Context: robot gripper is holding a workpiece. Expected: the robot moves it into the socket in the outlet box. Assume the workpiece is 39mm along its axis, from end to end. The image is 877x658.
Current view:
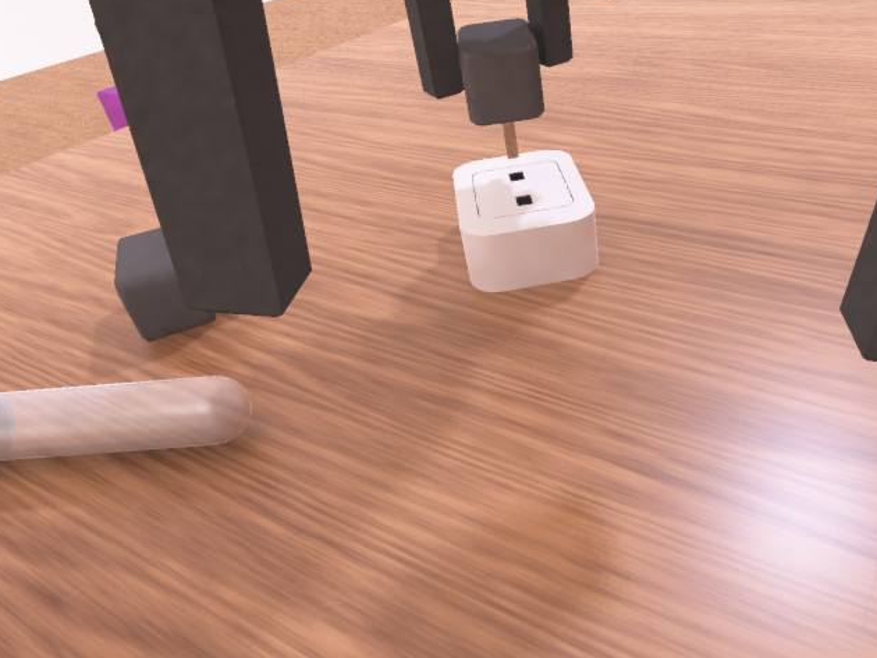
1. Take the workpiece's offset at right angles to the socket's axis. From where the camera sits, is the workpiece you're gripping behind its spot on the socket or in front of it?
Behind
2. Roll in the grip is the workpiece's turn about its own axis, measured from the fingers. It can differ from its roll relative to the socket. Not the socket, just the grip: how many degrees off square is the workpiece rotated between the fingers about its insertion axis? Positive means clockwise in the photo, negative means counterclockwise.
26°
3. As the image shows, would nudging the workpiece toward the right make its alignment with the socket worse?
No
